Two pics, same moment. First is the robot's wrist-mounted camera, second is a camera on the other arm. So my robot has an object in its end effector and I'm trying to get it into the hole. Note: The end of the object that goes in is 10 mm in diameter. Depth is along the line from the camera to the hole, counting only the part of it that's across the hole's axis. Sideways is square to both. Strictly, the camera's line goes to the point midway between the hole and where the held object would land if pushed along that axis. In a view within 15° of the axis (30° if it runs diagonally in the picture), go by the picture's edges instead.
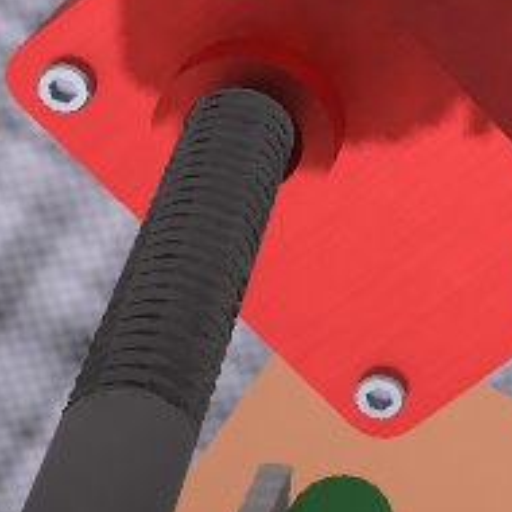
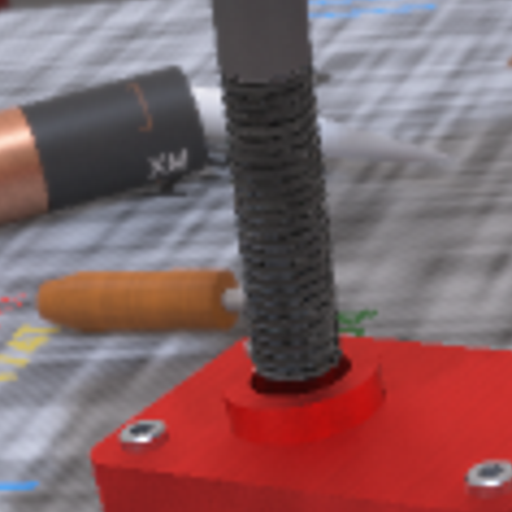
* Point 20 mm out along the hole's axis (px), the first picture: x=167, y=267
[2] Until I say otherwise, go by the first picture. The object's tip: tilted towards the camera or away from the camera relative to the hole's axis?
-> Towards
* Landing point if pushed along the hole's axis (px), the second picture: x=298, y=367
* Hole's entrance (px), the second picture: x=300, y=373
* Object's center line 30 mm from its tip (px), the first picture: x=147, y=381
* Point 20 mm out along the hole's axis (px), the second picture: x=265, y=201
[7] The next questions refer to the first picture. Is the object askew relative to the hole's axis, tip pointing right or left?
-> Left
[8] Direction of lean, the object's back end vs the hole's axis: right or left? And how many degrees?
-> Right, 7 deg
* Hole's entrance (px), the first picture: x=242, y=140
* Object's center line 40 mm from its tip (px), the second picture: x=261, y=19
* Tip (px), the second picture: x=296, y=359
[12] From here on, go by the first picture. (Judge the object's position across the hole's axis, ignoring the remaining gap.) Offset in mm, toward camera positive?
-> 1.7 mm
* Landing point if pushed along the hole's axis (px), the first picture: x=244, y=123
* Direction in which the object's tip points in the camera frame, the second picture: [0.04, 0.89, 0.46]
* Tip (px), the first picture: x=241, y=128
